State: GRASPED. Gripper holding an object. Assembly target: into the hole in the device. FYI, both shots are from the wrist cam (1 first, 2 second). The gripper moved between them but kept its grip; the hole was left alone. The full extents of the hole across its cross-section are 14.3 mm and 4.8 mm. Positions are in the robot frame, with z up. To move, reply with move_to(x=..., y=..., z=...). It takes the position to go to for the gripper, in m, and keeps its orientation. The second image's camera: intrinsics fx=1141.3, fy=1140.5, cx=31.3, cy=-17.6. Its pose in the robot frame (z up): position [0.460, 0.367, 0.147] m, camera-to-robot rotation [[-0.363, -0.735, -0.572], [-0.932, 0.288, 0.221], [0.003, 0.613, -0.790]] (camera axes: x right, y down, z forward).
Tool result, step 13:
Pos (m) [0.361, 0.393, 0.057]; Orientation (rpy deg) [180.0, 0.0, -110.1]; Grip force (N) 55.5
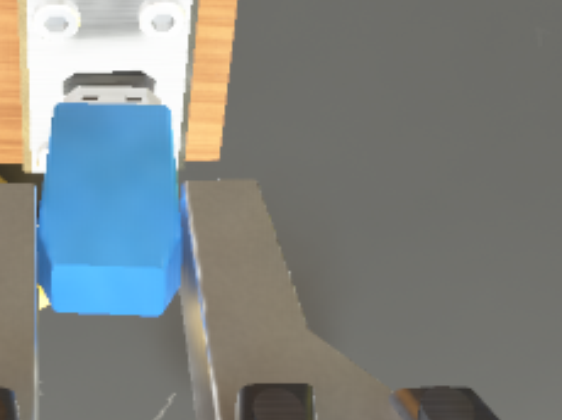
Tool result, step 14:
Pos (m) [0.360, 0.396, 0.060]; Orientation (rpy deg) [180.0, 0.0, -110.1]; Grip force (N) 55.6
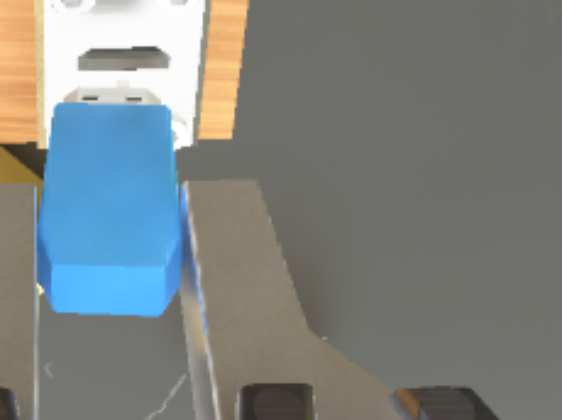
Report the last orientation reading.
[180.0, 0.0, -110.1]
